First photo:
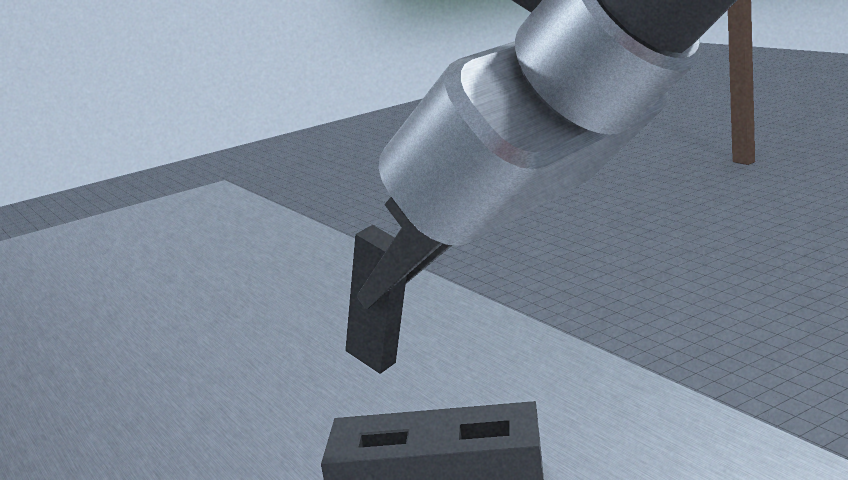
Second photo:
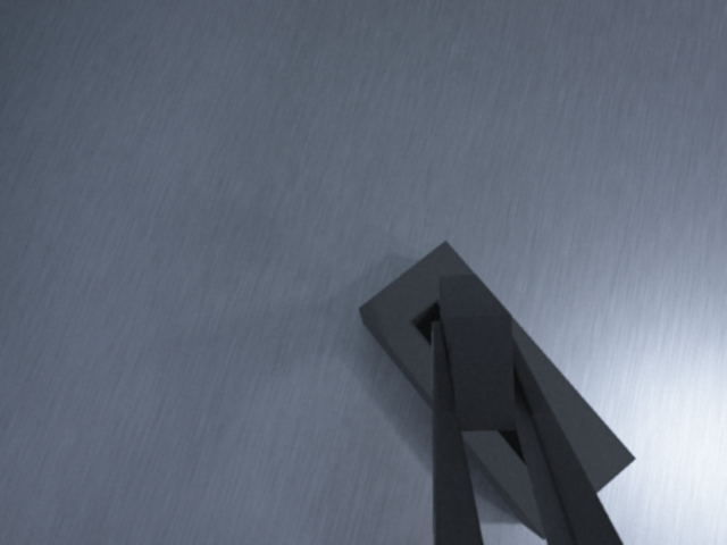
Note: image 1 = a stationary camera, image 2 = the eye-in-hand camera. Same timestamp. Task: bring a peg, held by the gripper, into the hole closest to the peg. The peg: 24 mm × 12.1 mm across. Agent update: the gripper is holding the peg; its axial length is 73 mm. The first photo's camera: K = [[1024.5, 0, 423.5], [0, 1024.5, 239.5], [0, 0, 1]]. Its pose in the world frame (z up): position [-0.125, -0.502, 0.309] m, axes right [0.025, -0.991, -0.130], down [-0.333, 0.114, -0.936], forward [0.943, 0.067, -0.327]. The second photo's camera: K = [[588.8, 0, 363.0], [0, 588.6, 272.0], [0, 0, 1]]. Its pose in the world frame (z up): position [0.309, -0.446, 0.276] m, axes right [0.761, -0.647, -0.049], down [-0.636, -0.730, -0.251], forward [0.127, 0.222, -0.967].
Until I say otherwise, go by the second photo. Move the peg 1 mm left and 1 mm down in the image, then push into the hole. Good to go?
No. Tilt the peg's rear end 2.7° right and 20.7° up in the image, pivoting on its bottom. Roll it 35.9° counterclockwise, as seen from its rear end. Then make that move, and slide it straight in.
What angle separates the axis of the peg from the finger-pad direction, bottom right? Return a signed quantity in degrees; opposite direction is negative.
+4.3
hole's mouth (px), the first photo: [382, 438]
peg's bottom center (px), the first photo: [370, 356]
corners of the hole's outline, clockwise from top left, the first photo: [360, 433], [407, 429], [405, 442], [357, 446]
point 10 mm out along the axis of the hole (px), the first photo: [380, 421]
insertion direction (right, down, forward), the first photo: [0.13, 0.94, 0.33]
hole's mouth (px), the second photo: [443, 334]
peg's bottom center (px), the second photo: [458, 311]
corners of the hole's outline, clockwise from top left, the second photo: [411, 320], [436, 300], [476, 349], [451, 369]
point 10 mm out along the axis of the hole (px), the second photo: [445, 330]
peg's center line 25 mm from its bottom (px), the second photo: [464, 326]
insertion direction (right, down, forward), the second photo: [0.05, 0.25, 0.97]
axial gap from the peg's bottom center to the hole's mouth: 47 mm
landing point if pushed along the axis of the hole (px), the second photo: [446, 333]
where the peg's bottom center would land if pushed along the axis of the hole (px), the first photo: [383, 436]
